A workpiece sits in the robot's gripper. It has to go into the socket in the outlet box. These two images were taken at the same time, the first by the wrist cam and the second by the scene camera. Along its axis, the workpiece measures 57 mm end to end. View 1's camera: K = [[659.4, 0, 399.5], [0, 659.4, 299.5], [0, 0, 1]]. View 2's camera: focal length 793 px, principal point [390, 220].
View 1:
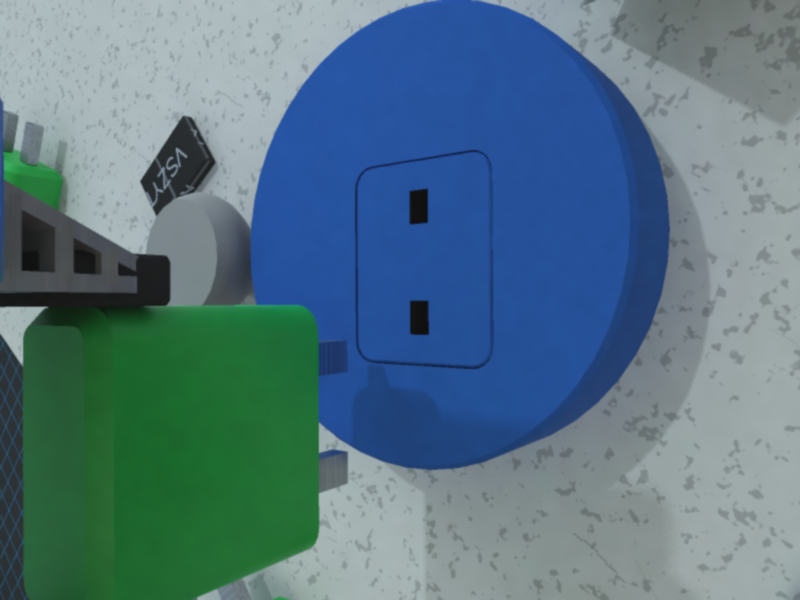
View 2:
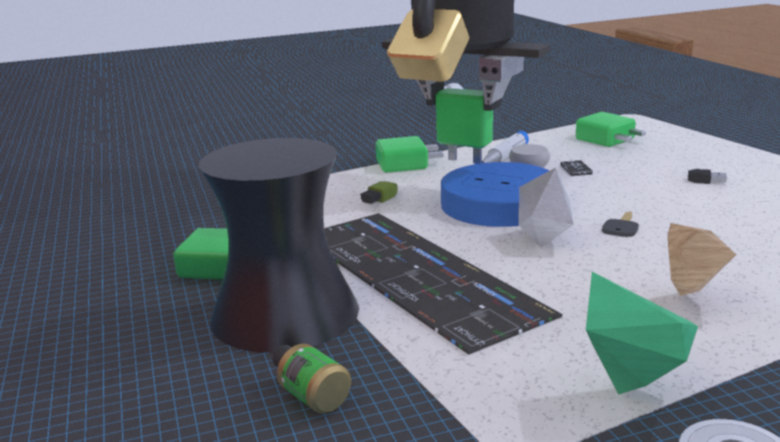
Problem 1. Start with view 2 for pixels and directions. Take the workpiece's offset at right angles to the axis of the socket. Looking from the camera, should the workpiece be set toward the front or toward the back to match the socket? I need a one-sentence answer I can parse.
It should be set toward the front.

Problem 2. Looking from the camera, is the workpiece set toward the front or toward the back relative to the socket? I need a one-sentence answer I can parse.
It is set toward the back.
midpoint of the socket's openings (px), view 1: [418, 262]
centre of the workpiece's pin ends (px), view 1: [341, 410]
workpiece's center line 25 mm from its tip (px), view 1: [243, 430]
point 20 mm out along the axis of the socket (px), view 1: [353, 256]
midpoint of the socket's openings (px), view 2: [492, 181]
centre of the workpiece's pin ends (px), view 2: [464, 161]
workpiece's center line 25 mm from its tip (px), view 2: [464, 131]
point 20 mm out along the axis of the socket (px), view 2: [492, 156]
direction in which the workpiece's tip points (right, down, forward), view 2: [0.05, 0.92, 0.38]
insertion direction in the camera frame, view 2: [0.05, 0.92, 0.38]
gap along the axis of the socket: 8.1 mm
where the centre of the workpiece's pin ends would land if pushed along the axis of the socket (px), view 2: [464, 171]
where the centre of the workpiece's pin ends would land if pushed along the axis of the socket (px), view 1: [367, 405]

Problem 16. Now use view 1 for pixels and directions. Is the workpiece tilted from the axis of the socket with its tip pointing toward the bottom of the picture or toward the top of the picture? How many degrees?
0 degrees
